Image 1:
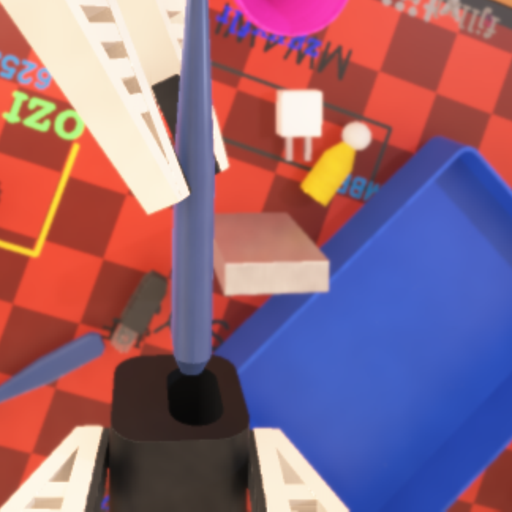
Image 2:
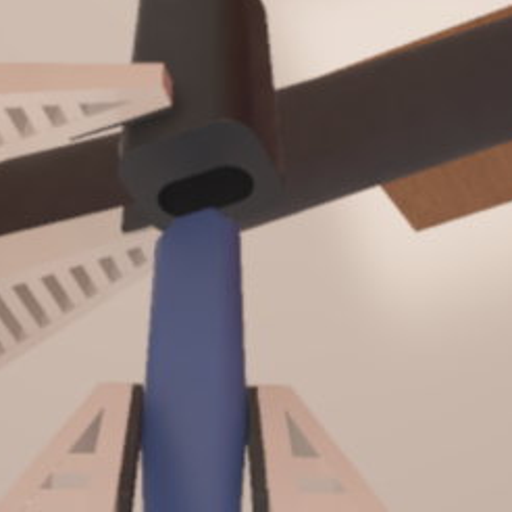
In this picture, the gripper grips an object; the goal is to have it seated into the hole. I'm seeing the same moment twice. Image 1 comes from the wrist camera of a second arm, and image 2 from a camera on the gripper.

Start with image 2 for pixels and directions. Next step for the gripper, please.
Move the object 1.4 mm right. Then push it straight in.

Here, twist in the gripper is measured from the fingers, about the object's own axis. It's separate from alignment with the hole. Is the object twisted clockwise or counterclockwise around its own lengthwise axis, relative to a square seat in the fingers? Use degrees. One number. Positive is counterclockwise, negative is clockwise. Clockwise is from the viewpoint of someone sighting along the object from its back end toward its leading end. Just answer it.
25.3
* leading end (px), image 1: (190, 360)
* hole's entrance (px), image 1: (193, 393)
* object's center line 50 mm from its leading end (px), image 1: (194, 102)
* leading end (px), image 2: (197, 220)
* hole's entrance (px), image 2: (205, 192)
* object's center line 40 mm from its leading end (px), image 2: (193, 451)
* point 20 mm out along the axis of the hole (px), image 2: (204, 285)
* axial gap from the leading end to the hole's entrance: 7.1 mm
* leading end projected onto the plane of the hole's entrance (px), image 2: (198, 190)
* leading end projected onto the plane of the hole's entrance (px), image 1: (189, 397)

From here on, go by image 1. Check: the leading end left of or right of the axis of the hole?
left

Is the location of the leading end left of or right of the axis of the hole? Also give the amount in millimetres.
left, 0.9 mm
